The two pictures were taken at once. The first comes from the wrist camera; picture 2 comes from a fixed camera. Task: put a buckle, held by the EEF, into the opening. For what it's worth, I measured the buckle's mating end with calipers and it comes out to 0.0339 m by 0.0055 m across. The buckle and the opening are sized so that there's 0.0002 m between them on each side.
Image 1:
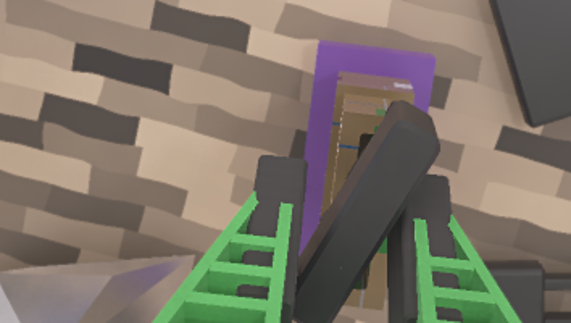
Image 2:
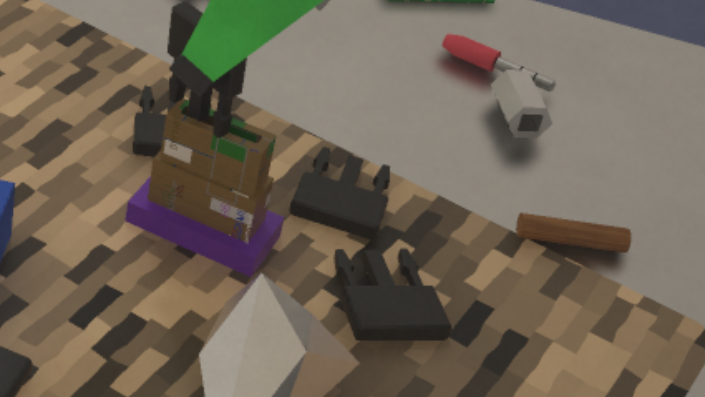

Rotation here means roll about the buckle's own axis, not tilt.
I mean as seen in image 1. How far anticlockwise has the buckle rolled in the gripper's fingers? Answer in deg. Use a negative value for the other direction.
-23
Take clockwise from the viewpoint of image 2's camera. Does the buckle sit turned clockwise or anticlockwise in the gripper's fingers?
Clockwise
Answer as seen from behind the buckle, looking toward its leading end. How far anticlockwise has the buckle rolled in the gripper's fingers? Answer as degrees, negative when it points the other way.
-23
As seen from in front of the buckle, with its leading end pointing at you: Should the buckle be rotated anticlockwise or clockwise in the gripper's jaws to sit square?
Clockwise
